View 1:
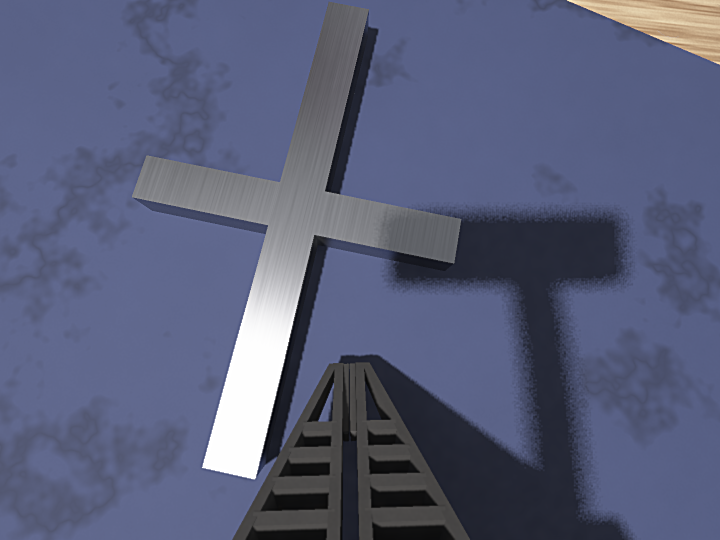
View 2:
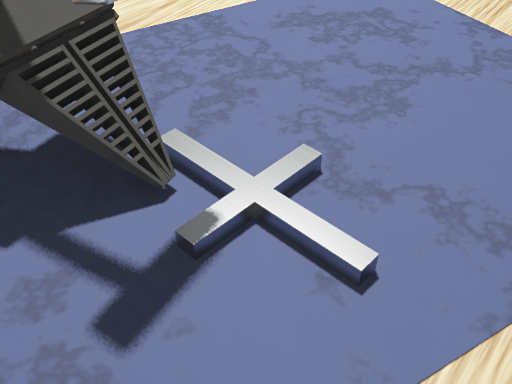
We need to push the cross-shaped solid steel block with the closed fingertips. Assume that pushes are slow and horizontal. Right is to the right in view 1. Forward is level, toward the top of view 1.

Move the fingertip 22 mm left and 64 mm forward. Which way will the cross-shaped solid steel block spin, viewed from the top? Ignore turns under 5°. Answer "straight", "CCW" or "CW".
straight

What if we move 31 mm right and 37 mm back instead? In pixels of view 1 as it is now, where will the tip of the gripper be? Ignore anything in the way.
[459, 501]

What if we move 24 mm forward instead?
[349, 288]
